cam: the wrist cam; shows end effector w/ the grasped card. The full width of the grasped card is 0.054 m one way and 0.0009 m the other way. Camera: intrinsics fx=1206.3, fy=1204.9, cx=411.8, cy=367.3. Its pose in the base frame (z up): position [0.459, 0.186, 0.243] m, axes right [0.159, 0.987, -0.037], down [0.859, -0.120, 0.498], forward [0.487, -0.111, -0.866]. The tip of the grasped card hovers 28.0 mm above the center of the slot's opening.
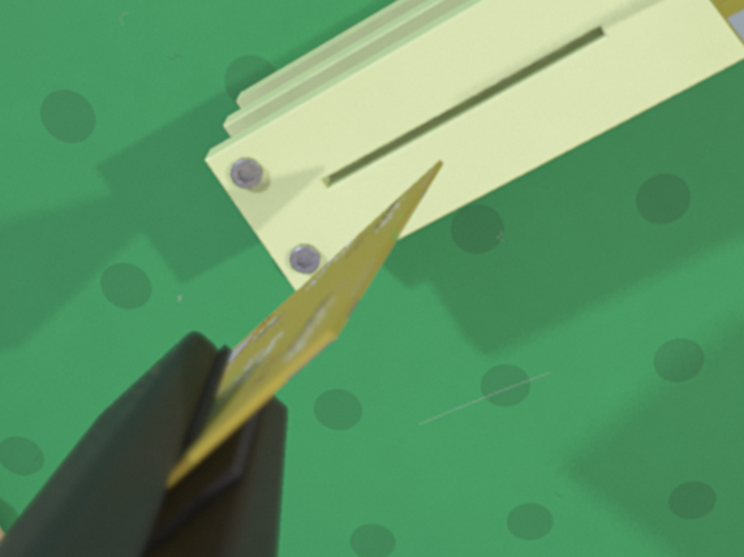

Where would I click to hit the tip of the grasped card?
(319, 273)
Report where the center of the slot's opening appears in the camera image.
(458, 111)
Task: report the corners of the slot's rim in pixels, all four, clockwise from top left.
(323, 179), (598, 27), (604, 38), (329, 188)
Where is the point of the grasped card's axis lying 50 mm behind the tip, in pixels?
(235, 380)
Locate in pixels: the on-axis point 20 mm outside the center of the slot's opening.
(458, 151)
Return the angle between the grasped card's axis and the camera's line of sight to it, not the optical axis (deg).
19°
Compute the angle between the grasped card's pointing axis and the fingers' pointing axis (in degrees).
12°
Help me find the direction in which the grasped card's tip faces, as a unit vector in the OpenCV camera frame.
[0.13, -0.34, 0.93]
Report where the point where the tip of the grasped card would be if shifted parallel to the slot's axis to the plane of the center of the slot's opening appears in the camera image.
(335, 206)
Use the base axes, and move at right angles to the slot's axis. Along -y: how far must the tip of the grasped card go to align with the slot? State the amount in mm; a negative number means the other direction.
-24.4
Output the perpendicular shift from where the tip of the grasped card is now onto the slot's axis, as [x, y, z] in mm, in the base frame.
[-14.3, 24.4, 0.0]
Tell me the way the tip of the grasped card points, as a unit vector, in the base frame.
[0.19, 0.07, -0.98]
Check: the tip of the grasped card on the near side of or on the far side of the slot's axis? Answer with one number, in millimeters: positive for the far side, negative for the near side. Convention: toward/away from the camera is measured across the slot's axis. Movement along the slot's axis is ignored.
20.8
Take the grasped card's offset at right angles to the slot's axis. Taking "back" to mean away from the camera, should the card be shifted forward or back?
forward
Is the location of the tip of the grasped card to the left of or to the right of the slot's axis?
Left
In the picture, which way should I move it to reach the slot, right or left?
right
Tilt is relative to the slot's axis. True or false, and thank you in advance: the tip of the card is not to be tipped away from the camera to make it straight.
True
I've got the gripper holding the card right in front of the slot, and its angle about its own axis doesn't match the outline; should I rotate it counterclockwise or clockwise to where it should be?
Rotate it 14° clockwise.
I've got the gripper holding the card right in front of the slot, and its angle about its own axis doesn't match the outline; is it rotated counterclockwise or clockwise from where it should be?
It's rotated 14° counterclockwise from where it should be.
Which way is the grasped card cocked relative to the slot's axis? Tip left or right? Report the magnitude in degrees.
Right, 7°
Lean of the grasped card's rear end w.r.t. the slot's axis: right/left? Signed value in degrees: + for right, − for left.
-7
